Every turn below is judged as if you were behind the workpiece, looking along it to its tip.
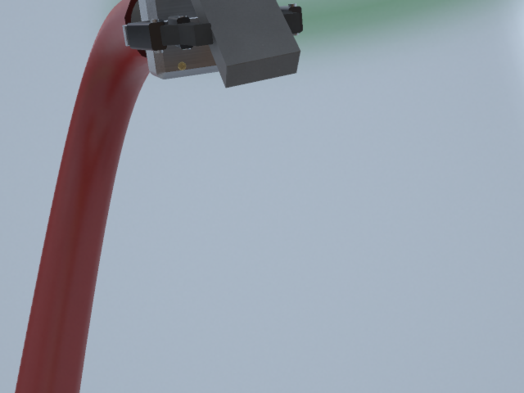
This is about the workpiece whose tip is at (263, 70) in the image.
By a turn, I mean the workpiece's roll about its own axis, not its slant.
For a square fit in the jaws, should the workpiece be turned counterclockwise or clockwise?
counterclockwise
